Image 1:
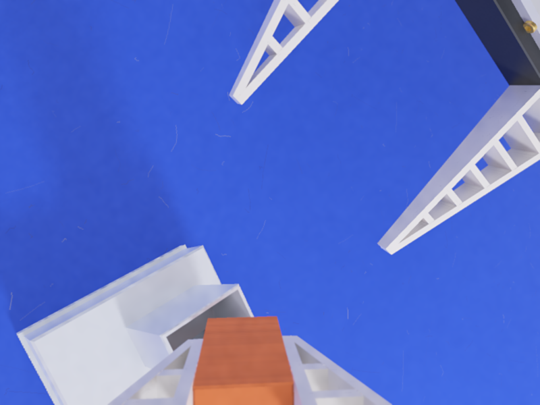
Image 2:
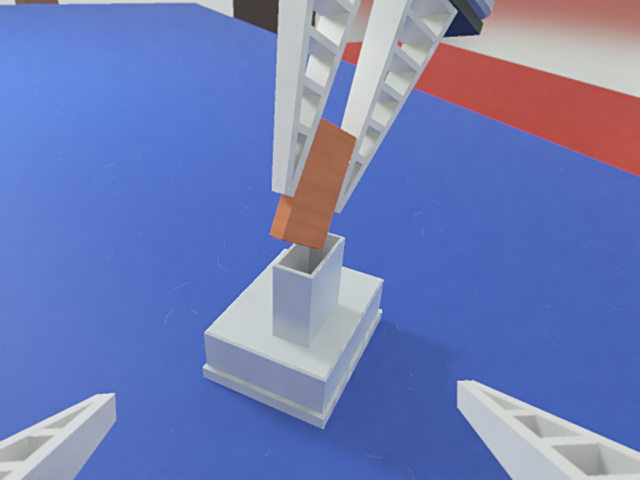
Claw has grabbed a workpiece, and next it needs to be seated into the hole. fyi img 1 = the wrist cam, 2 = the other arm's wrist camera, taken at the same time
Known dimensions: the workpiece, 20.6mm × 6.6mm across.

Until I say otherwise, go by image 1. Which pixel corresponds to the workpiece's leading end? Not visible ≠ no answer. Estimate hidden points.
(242, 327)
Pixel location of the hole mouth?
(213, 330)
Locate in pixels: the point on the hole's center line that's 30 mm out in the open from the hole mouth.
(269, 339)
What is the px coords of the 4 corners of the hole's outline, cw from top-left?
(165, 337), (237, 289), (254, 324), (185, 376)
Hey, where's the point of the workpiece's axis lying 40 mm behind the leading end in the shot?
(243, 395)
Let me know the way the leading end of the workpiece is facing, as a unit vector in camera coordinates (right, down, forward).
[-0.07, -0.06, 1.00]
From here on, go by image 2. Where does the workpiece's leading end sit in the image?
(296, 243)
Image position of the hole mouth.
(310, 250)
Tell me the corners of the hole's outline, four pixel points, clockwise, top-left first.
(310, 228), (340, 237), (310, 275), (277, 264)
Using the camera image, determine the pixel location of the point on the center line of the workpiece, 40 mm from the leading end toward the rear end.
(330, 132)
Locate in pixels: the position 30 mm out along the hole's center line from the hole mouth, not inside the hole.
(315, 174)
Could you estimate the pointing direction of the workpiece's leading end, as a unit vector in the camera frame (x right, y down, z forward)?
[-0.29, 0.96, 0.03]
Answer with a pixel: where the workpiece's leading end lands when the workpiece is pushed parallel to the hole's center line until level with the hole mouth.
(296, 257)
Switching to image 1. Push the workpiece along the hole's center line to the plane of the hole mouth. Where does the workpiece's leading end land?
(233, 326)
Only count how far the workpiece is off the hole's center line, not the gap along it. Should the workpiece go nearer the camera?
Yes
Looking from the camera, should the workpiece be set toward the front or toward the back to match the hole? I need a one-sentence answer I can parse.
It should be set toward the front.
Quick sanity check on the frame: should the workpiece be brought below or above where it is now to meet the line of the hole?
Below
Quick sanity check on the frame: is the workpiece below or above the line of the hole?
Above
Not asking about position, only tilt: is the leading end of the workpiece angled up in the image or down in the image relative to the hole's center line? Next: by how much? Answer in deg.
Up, 20°
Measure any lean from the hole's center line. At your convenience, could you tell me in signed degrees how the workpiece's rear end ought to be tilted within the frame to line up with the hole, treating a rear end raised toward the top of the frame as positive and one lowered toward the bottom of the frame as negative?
+20°
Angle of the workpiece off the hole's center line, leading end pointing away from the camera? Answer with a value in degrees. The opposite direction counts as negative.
28
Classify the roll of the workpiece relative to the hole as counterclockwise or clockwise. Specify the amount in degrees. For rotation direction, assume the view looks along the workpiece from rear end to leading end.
Clockwise, 24°
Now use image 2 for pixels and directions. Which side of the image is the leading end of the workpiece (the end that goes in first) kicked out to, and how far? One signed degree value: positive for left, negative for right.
14°
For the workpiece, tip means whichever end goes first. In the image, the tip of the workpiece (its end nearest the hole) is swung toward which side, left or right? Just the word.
left
